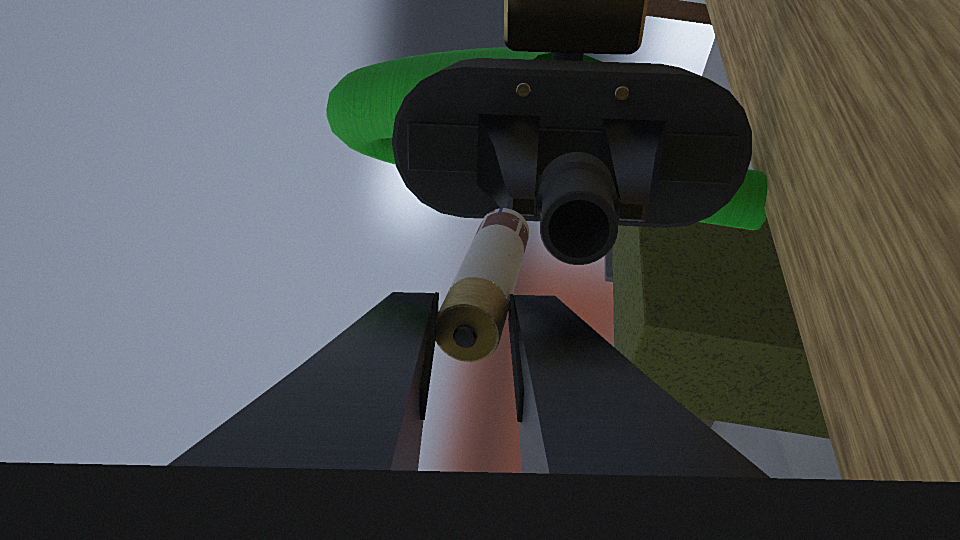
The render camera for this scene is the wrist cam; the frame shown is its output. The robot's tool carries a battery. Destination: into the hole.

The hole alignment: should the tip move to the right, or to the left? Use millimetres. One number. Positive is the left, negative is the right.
-16

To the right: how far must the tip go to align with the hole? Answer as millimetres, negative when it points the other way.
16

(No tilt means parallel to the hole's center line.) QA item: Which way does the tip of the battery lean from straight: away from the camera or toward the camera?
The tip leans 4° toward the camera.

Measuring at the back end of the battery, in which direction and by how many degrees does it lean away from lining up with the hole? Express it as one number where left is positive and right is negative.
+3°

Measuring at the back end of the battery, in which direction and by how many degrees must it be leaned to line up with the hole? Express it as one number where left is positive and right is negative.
-3°

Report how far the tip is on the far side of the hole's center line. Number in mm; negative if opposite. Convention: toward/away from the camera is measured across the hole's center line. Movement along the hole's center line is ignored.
0
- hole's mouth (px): (578, 229)
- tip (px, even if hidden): (504, 231)
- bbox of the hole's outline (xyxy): [548, 199, 609, 257]
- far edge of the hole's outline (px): (575, 257)
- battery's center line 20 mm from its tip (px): (490, 269)
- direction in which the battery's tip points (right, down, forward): [0.17, -0.41, 0.90]

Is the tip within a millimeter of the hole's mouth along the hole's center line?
no
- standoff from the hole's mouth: 7 mm
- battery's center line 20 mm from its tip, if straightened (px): (495, 263)
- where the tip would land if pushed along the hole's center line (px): (507, 221)
